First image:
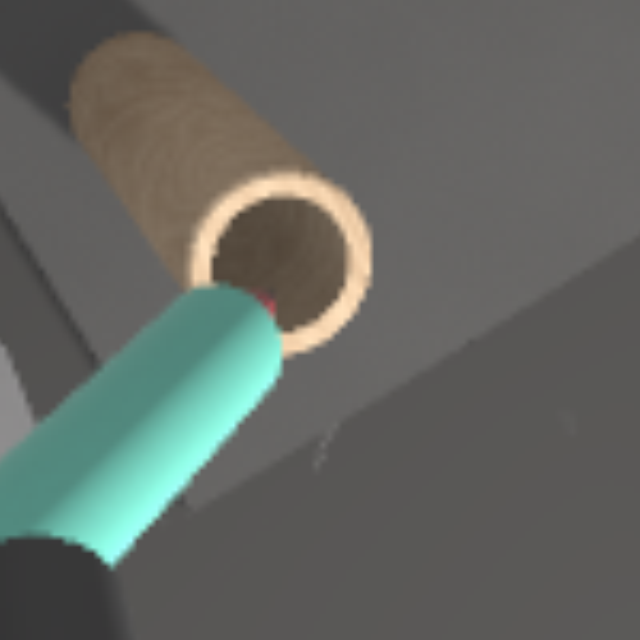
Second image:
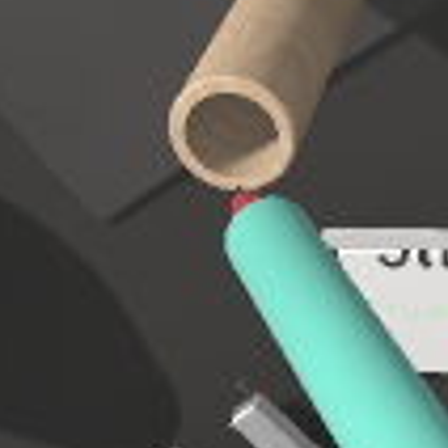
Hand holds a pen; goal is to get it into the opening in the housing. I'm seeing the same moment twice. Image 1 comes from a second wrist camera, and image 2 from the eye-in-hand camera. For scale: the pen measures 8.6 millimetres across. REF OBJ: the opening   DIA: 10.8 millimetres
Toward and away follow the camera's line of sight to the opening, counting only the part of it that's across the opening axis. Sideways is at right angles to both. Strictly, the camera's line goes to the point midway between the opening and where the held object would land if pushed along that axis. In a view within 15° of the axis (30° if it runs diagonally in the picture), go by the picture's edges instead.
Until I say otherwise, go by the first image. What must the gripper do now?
Swing the pen's back end 29.2° right and 3.5° up in the image, pivoting on its leading end. Move the pen 3.3 mm right. Then push it straight in.
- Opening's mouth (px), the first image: [280, 265]
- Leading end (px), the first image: [269, 295]
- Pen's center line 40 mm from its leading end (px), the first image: [64, 503]
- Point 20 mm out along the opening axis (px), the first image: [347, 342]
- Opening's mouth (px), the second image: [231, 136]
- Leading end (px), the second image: [237, 190]
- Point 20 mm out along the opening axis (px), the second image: [182, 233]
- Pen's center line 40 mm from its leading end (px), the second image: [362, 384]
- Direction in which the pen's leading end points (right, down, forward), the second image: [-0.42, -0.50, 0.76]
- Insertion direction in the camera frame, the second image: [0.08, -0.62, 0.78]
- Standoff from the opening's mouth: 10.6 mm
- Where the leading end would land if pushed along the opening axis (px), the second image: [261, 140]
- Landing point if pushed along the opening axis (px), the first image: [238, 257]
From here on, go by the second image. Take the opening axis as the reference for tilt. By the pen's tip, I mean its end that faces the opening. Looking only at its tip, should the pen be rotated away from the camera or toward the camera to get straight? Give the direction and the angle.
Toward the camera, 18.6°
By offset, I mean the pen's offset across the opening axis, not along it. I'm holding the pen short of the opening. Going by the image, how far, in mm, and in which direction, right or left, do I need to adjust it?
3.2 mm, left
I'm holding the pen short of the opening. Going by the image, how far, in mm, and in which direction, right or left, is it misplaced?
3.2 mm, right
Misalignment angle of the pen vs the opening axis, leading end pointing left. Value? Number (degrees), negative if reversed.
23.2
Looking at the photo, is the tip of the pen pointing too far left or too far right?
It's pointing too far left.
